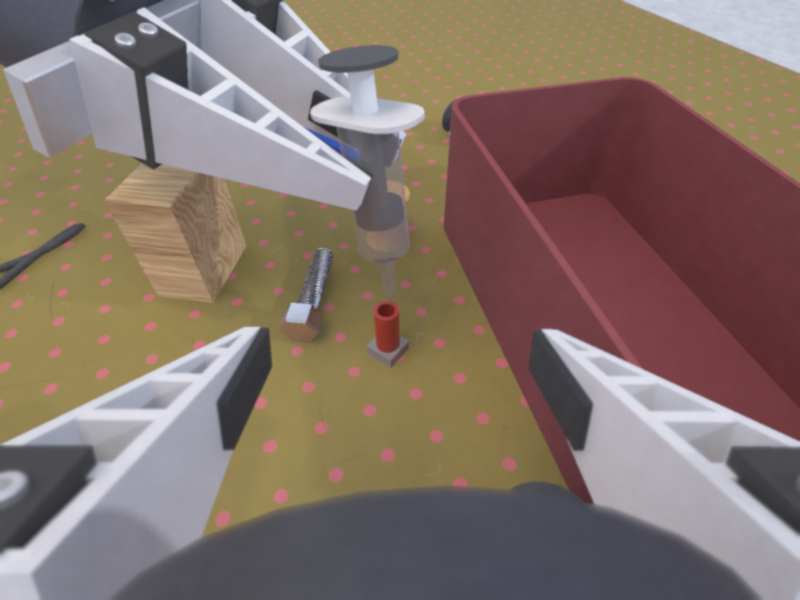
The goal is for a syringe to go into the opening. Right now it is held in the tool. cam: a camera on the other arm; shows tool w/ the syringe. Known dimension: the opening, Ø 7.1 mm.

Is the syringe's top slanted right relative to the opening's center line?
No
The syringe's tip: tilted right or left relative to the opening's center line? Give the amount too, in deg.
Right, 4 degrees
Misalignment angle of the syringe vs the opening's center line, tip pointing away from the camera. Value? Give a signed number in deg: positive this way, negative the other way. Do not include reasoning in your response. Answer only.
-7
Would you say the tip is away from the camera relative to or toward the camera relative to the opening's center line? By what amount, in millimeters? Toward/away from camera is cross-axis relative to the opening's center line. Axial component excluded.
Away, 4.2 mm
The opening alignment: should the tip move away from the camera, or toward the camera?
Toward
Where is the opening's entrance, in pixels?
[386, 310]
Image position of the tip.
[390, 294]
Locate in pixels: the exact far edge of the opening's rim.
[385, 303]
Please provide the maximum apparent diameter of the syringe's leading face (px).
12 px
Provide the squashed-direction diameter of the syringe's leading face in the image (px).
7 px
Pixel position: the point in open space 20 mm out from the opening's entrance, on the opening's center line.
[384, 273]
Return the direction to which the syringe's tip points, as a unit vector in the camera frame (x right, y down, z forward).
[0.09, 0.76, 0.64]
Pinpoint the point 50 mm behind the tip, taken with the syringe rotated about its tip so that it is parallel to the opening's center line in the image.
[386, 185]
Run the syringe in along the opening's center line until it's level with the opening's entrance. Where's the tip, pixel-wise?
[390, 302]
